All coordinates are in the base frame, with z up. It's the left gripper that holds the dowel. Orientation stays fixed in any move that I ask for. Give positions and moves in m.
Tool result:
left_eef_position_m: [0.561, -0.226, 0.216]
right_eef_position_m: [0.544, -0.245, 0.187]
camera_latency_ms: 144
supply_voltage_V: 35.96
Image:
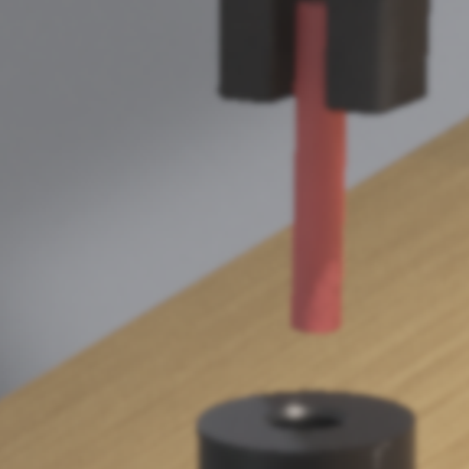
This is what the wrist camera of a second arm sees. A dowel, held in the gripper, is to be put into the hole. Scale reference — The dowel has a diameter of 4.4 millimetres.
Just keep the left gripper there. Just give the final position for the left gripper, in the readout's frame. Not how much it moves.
[0.561, -0.226, 0.216]
